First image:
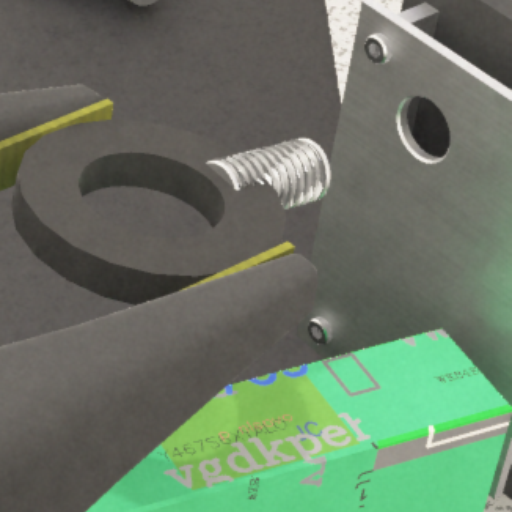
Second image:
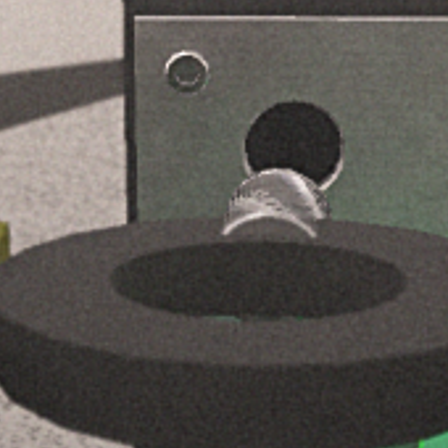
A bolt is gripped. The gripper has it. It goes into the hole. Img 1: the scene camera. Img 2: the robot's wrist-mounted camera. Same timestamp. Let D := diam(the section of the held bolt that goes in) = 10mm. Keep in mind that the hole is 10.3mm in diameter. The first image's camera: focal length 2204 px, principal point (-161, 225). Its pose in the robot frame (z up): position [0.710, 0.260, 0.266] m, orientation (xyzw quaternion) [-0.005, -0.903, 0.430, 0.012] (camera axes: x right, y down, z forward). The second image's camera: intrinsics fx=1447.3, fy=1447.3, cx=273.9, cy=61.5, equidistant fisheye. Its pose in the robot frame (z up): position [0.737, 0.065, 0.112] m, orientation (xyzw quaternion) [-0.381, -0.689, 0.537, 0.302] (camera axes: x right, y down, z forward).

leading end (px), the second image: (279, 220)
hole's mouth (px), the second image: (293, 149)
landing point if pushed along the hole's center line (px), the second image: (276, 149)
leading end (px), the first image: (309, 169)
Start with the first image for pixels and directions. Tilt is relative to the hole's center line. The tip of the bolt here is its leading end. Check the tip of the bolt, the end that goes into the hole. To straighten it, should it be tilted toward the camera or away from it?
Toward the camera
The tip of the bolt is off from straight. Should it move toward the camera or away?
toward
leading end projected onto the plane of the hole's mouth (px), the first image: (414, 122)
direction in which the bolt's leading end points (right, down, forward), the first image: [0.86, -0.21, 0.47]
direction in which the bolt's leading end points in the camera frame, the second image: [0.05, -0.12, 0.99]
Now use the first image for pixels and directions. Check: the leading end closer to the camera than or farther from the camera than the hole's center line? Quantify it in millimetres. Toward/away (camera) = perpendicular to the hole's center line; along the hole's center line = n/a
1 mm farther
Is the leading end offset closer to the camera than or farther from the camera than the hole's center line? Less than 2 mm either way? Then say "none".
none
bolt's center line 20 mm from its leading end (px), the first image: (205, 196)
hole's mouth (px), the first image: (423, 129)
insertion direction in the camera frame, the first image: [0.83, -0.34, 0.44]
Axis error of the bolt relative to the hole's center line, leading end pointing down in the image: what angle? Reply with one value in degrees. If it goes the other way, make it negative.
7
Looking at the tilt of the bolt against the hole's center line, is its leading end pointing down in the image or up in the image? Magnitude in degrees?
7° down
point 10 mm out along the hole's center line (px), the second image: (295, 179)
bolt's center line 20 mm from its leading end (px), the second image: (266, 278)
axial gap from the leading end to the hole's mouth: 22 mm
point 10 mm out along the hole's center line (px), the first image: (375, 150)
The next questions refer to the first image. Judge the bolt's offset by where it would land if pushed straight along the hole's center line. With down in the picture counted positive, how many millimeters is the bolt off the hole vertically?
-1 mm
